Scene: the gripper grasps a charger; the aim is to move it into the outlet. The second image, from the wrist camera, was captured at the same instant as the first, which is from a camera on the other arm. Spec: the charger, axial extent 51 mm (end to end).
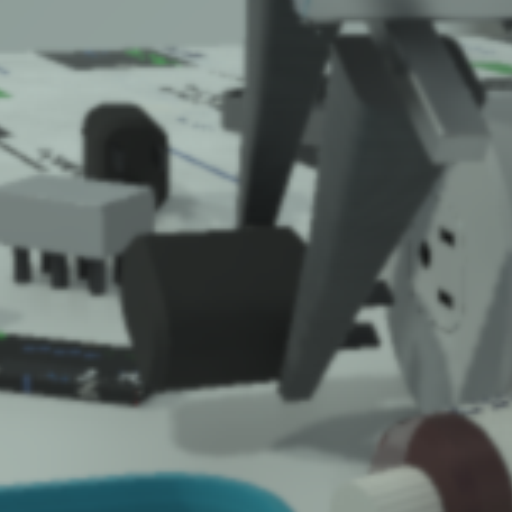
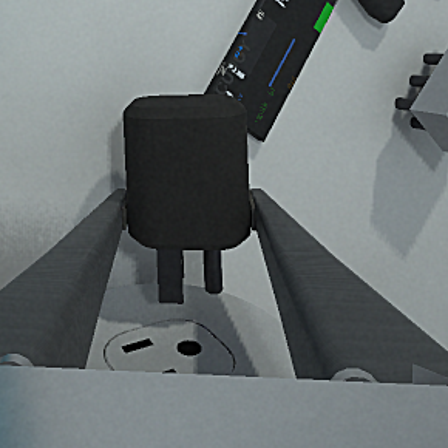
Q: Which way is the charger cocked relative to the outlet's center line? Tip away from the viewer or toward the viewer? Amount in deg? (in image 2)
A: 1° away

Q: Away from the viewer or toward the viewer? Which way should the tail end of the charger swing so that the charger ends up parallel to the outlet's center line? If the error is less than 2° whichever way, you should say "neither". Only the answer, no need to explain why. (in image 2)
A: neither

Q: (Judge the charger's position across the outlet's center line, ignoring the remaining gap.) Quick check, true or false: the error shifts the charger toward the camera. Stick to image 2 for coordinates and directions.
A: False

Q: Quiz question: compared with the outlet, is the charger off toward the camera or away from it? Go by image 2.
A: Away from it

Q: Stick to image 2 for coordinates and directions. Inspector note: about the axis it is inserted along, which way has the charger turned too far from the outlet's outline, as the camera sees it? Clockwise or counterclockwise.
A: clockwise

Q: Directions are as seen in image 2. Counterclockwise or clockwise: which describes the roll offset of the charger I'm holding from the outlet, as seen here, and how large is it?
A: Clockwise, 31°.

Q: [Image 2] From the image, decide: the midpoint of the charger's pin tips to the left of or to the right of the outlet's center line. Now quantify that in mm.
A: 6.4 mm right

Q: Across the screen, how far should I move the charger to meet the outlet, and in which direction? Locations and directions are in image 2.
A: 6.4 mm to the left
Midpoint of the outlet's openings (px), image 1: (436, 261)
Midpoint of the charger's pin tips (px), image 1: (376, 295)
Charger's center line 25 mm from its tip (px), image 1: (262, 304)
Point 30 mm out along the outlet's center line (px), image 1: (294, 272)
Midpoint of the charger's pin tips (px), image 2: (191, 290)
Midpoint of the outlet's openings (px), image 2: (167, 354)
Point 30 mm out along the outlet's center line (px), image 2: (164, 230)
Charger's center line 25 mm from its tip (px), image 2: (187, 197)
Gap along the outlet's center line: 8.0 mm
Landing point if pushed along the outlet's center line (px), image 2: (192, 319)
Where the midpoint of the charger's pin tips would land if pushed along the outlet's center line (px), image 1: (411, 293)

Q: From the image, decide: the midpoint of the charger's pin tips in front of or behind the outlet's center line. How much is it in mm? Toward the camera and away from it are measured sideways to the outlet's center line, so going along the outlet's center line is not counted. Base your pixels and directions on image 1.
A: 15.0 mm behind

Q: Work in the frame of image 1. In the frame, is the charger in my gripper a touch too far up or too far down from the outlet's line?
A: down

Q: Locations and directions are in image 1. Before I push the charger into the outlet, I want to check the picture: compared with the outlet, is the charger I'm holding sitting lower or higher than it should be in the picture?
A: lower
